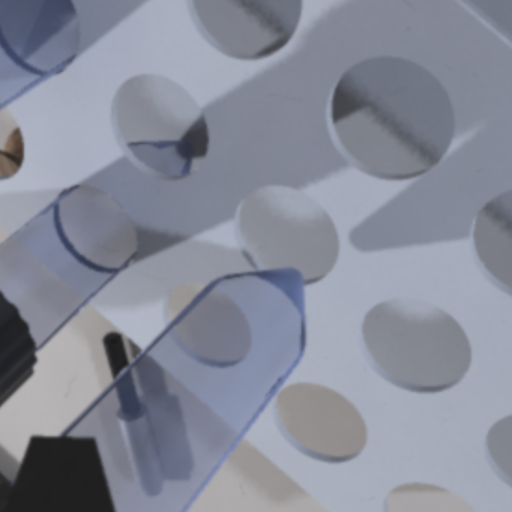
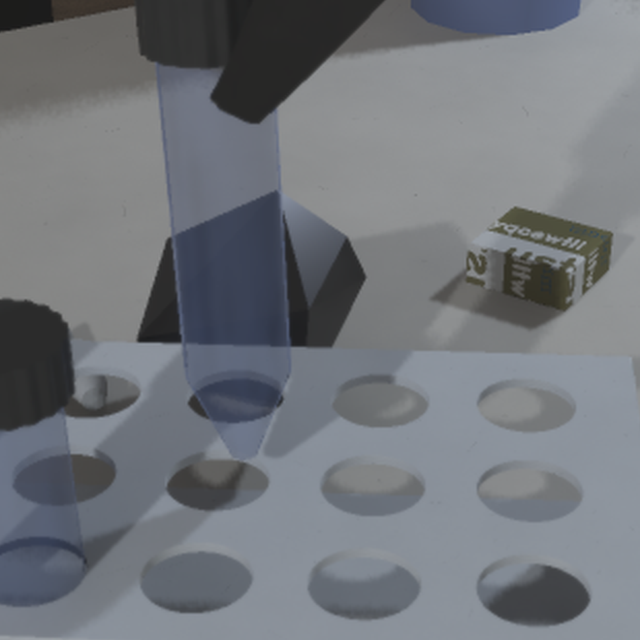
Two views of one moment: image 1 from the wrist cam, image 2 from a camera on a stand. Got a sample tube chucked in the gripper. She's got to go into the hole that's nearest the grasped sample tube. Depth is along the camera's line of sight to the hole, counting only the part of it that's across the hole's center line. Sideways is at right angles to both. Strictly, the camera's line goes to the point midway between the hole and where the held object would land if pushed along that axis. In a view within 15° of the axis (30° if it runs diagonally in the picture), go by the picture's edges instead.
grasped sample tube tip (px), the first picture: (291, 279)
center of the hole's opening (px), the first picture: (285, 237)
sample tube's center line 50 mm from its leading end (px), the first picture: (171, 418)
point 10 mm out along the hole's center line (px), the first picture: (264, 261)
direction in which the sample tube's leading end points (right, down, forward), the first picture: [0.51, -0.51, 0.70]
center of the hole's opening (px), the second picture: (217, 479)
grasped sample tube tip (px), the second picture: (244, 453)
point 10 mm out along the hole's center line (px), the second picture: (215, 441)
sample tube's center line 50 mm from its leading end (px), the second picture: (227, 232)
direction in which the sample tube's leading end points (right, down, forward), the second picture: [0.03, 0.82, 0.57]
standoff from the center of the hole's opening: 7.7 mm
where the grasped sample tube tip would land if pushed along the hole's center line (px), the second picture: (245, 483)
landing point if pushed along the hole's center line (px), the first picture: (306, 260)
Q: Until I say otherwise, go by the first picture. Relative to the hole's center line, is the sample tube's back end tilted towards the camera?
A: yes
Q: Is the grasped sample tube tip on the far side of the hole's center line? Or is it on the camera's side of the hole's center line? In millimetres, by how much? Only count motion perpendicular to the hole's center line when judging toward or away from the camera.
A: far side, 1.2 mm
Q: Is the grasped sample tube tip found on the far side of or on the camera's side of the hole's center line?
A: far side
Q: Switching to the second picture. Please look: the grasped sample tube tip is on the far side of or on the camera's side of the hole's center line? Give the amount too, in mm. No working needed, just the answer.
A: camera's side, 1.8 mm
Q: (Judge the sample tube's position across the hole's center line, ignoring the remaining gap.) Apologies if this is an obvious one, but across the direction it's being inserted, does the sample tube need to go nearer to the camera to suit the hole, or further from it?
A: further
